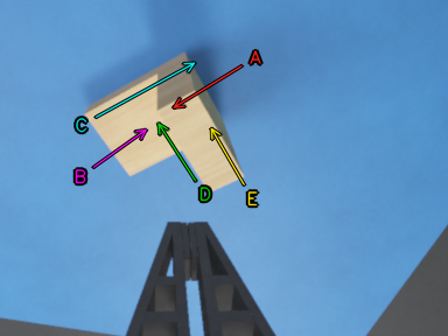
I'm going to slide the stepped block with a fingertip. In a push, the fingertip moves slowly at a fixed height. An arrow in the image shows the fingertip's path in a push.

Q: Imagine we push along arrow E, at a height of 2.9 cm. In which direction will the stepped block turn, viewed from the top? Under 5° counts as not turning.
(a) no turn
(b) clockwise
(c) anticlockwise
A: c
